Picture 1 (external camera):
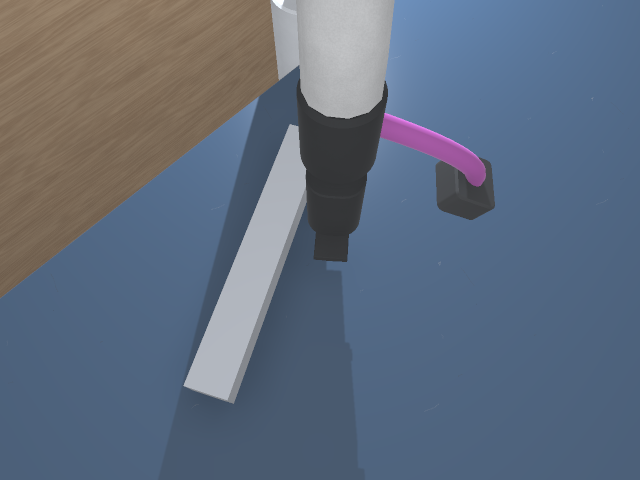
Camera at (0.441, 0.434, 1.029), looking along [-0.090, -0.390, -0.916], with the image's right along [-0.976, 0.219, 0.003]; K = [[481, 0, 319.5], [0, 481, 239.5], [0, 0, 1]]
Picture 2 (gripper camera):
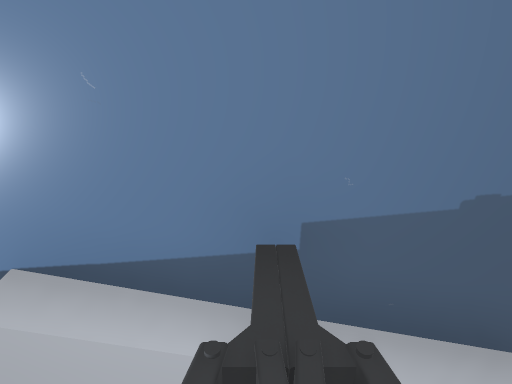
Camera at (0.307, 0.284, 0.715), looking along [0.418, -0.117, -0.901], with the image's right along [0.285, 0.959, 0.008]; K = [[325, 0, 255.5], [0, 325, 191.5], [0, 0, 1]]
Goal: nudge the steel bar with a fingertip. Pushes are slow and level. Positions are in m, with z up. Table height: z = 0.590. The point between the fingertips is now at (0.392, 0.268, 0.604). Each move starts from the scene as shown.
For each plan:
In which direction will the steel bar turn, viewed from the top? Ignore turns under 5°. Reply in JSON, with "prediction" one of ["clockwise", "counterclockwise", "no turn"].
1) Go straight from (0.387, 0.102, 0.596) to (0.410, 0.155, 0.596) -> {"prediction": "no turn"}
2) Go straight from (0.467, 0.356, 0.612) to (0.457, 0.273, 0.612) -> {"prediction": "clockwise"}
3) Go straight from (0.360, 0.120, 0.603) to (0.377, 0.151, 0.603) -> {"prediction": "no turn"}
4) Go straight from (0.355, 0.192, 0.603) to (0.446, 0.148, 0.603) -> {"prediction": "counterclockwise"}
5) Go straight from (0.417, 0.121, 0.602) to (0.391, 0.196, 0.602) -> {"prediction": "clockwise"}
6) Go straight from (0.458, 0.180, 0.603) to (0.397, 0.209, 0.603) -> {"prediction": "clockwise"}
